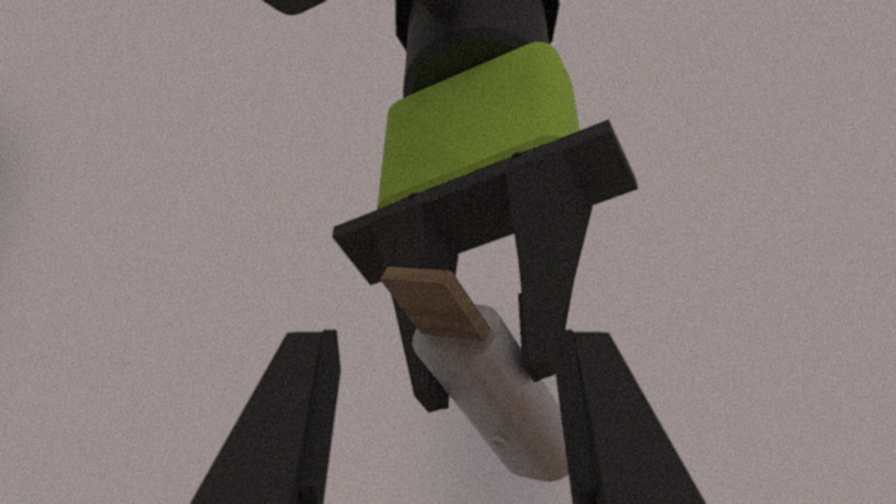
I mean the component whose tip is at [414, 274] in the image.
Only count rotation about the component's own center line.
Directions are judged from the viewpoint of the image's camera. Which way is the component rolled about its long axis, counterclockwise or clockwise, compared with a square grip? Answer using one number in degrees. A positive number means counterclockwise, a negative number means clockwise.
-27.9
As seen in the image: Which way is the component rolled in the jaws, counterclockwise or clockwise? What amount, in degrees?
clockwise, 27.9 deg
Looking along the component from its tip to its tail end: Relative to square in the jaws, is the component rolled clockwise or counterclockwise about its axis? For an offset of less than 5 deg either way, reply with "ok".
clockwise
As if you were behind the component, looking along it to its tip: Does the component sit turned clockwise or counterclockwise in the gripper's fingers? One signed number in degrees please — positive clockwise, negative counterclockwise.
-27.9
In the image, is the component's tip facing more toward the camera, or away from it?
toward
